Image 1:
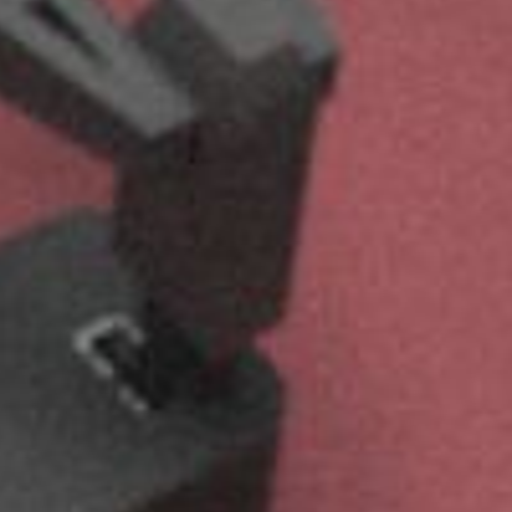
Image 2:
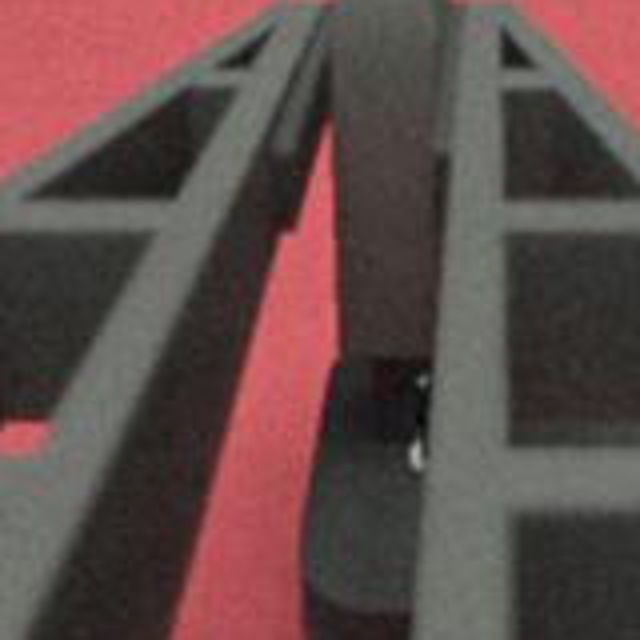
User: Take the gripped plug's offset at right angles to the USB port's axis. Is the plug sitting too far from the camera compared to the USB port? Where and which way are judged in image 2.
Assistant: Yes
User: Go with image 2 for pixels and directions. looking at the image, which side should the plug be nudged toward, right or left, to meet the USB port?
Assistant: right
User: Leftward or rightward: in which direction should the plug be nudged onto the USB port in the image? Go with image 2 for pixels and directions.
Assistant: Rightward
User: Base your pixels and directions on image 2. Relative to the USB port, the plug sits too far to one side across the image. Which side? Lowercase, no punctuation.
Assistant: left
